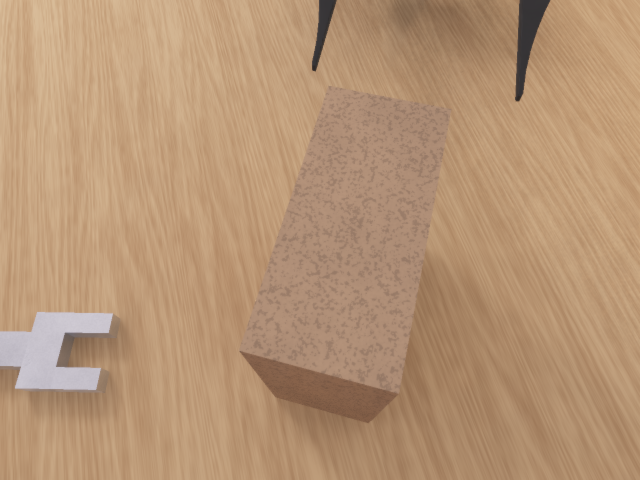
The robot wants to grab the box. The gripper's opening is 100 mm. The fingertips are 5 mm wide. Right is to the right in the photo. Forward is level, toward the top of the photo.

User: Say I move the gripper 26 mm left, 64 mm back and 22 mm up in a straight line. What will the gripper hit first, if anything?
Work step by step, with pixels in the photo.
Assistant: Path of the gripper's tip: [413, 83] to [371, 165]
Height above the table: 51 mm to 72 mm
Nothing is in the way.
Answer: Nothing
